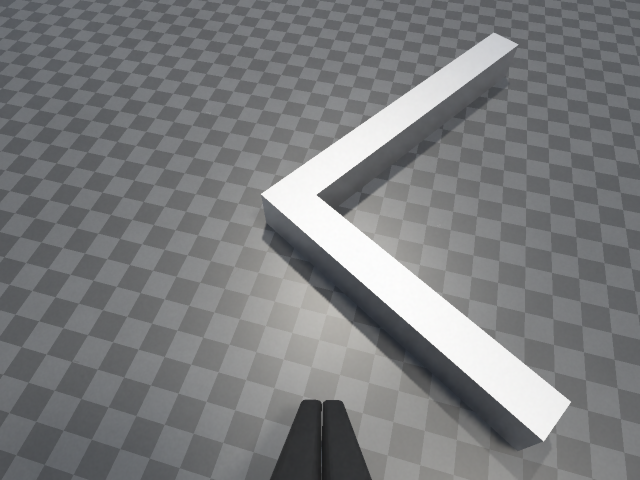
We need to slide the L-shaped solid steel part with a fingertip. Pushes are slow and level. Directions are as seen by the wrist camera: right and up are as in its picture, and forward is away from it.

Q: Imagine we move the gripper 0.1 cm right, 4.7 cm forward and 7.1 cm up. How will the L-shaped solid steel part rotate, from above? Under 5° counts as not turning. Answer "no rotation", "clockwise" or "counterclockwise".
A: clockwise

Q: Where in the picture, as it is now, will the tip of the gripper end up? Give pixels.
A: (324, 186)

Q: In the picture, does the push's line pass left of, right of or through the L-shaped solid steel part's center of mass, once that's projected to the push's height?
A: Left of it

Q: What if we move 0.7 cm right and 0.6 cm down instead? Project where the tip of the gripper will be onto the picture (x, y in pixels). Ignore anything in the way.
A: (346, 434)
